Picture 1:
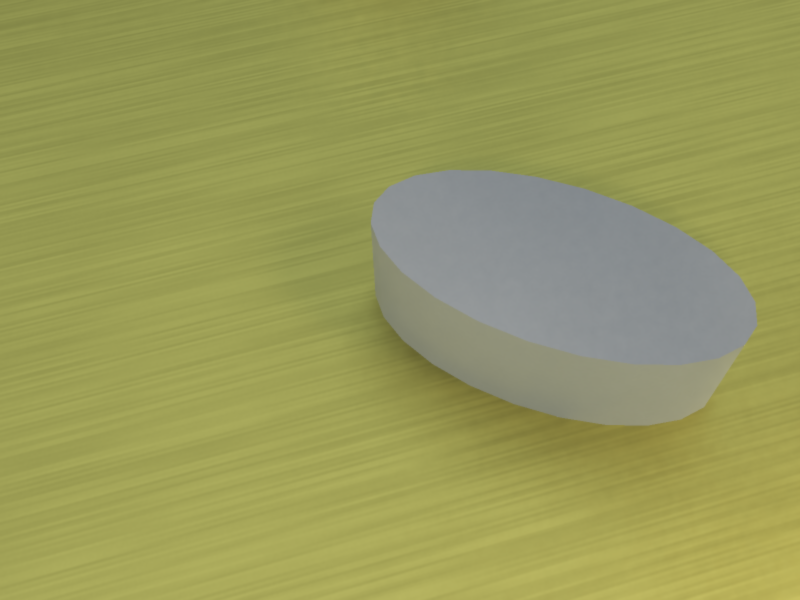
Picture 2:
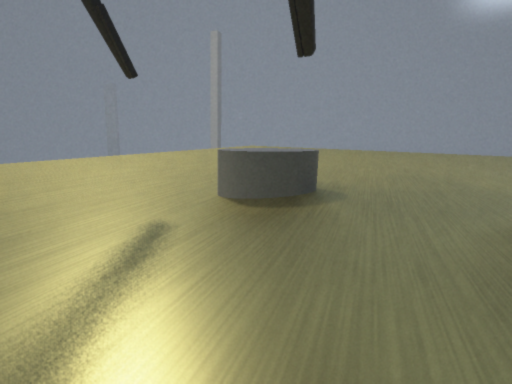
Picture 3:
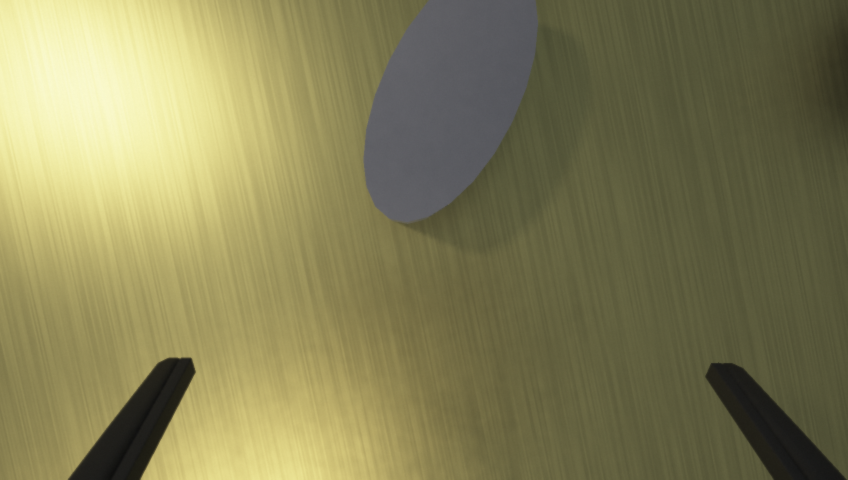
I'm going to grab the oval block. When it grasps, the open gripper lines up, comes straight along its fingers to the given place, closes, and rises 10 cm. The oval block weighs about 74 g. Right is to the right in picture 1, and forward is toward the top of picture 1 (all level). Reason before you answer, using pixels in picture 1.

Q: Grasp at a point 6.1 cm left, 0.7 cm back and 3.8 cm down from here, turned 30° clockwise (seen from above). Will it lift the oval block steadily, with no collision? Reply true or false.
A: Open fingertips: (503, 498) and (691, 85)
Their height above the table: 3.6 cm
Way in: clear.
Between the pads: nothing. They close 0.5 cm short of it.
Answer: false
